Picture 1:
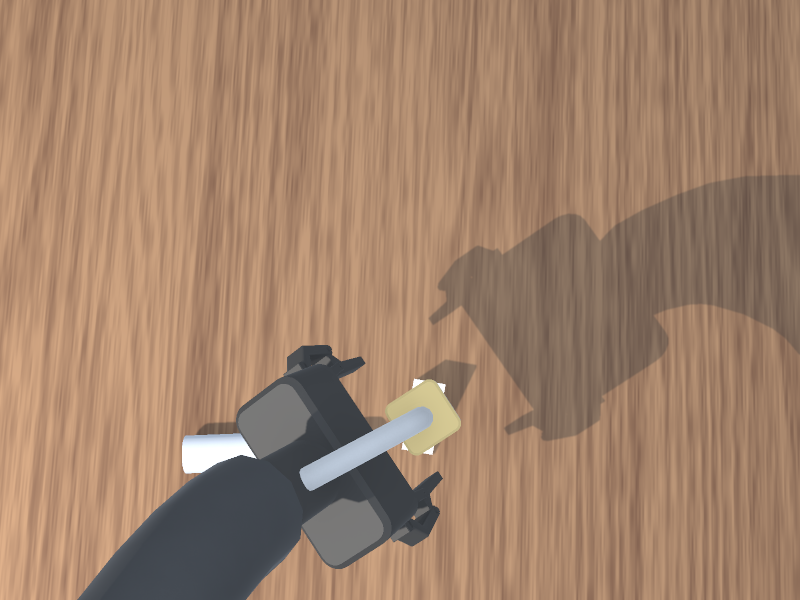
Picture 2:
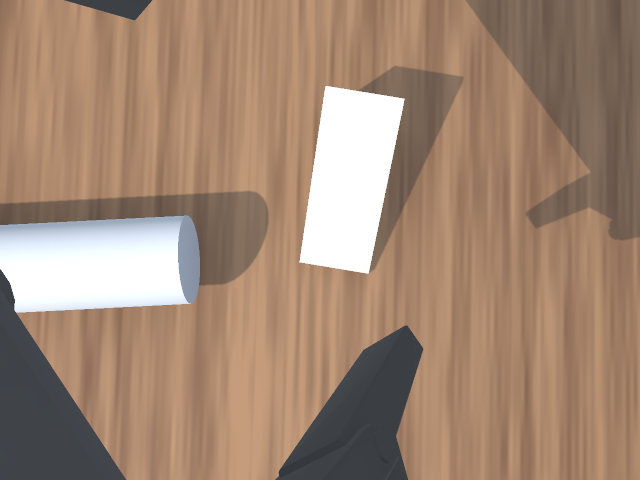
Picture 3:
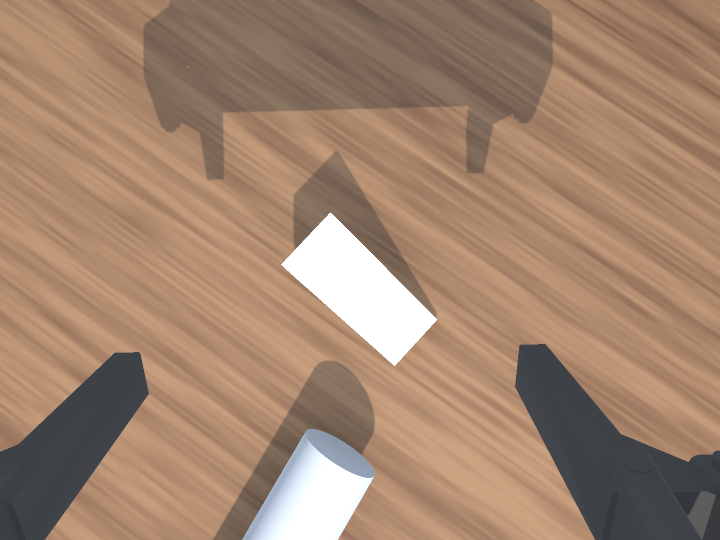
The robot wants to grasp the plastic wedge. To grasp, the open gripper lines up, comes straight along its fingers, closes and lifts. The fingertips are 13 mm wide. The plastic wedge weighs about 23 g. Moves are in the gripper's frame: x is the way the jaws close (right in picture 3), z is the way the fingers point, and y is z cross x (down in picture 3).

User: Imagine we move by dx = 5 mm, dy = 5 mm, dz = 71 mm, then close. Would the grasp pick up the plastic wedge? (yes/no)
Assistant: yes

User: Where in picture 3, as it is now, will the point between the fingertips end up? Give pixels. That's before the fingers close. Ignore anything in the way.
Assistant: (354, 284)

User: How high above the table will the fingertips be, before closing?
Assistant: 8 mm

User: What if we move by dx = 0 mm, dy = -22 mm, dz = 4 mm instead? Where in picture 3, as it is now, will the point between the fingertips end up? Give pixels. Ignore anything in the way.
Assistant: (326, 285)

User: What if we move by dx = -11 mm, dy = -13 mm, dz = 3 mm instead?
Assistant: (283, 320)

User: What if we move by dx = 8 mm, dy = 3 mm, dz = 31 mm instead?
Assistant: (361, 325)

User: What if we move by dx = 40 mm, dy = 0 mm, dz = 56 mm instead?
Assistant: (447, 285)

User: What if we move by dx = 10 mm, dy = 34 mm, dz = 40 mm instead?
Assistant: (367, 390)

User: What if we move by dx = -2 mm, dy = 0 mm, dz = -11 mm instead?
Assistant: (317, 394)

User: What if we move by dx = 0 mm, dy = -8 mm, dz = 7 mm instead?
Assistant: (330, 330)

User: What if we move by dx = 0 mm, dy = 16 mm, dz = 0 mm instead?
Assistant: (332, 420)
